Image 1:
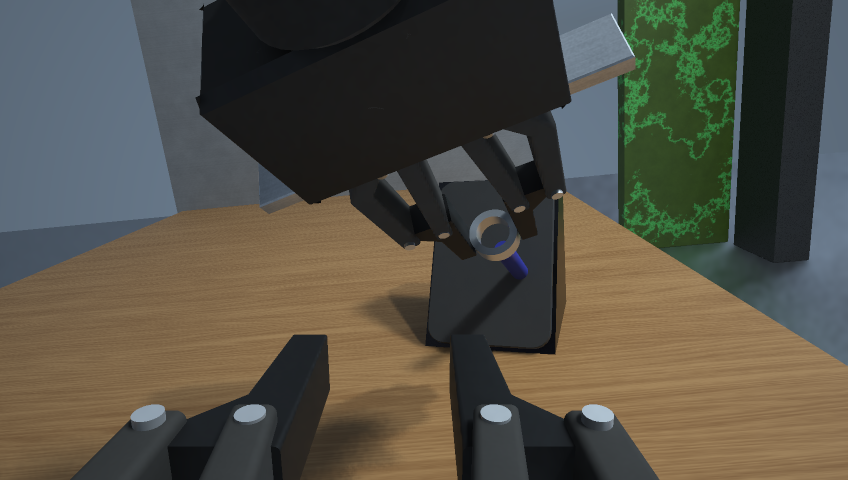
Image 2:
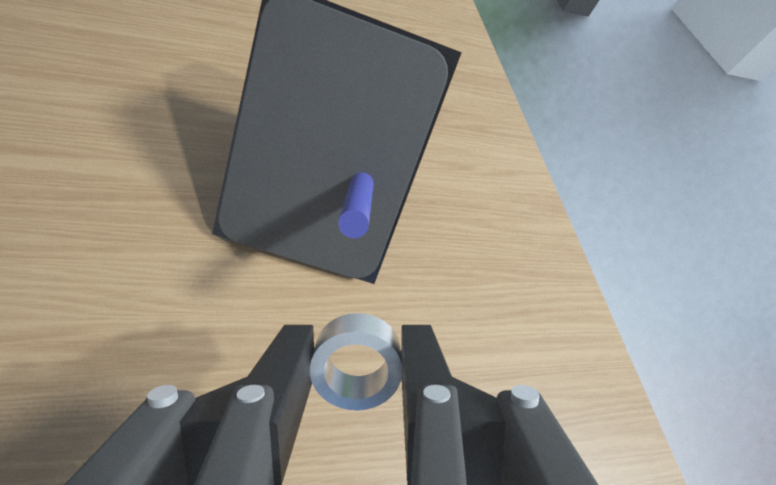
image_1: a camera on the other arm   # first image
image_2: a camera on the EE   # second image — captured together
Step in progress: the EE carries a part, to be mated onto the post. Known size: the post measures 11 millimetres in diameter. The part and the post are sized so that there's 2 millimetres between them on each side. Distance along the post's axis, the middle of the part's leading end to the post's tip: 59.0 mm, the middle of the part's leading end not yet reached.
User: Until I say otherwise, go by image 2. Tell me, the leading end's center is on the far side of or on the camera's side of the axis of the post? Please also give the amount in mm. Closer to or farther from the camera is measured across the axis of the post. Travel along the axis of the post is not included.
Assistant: Far side, 11.7 mm
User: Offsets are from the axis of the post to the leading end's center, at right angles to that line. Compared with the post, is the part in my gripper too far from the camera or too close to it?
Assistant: It's too far from the camera.
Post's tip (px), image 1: x=503, y=249
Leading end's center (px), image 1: x=497, y=238
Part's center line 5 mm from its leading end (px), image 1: x=494, y=235
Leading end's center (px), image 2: x=358, y=350
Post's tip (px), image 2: x=353, y=224
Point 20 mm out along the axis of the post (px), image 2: x=349, y=245
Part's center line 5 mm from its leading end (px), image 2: x=357, y=362
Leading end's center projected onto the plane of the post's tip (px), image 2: x=367, y=255
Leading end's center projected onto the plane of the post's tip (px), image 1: x=518, y=267
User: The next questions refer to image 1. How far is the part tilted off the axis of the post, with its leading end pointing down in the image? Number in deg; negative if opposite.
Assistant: 3.4
